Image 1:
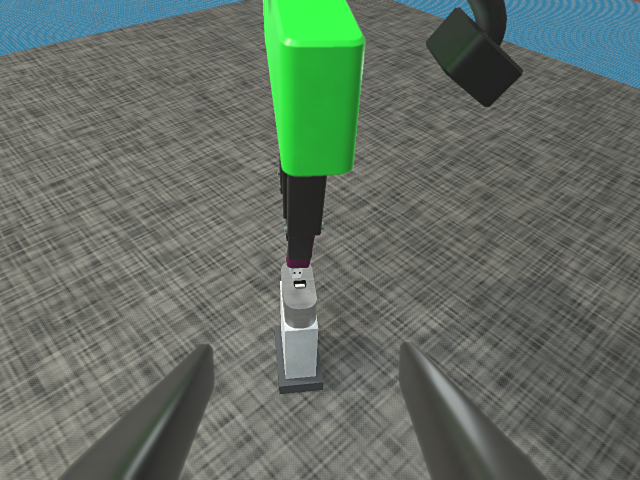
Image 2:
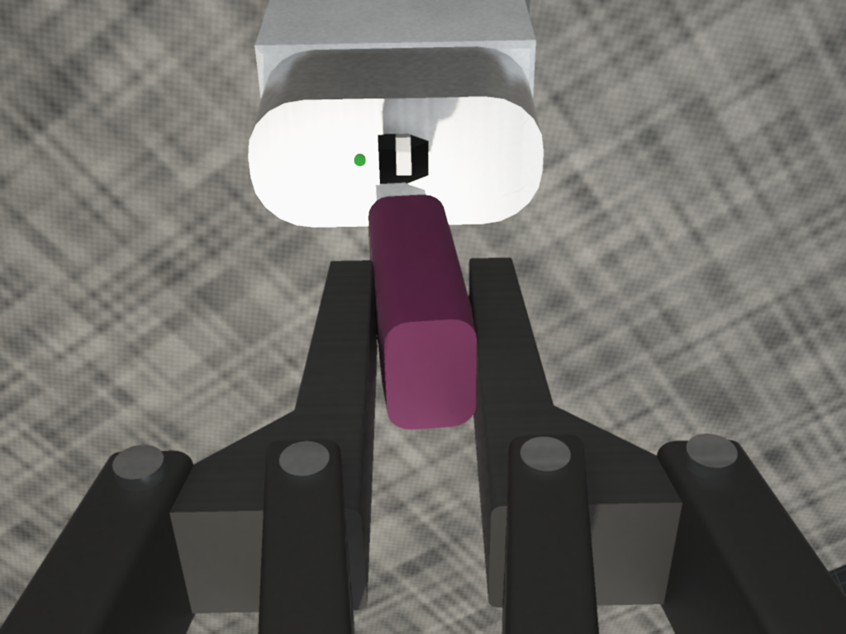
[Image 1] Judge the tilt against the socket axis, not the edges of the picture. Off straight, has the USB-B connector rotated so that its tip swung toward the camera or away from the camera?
Away from the camera

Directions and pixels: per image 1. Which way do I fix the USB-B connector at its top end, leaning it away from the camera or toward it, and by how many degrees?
Away from the camera, 4°

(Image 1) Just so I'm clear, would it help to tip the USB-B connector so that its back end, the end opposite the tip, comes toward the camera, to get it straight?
No

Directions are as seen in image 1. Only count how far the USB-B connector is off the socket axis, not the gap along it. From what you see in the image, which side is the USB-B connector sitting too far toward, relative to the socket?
The left

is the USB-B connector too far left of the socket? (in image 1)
yes

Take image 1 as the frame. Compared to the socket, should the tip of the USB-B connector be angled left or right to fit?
Right.

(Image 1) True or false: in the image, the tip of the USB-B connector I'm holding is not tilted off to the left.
False

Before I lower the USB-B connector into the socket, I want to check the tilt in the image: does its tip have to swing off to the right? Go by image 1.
Yes
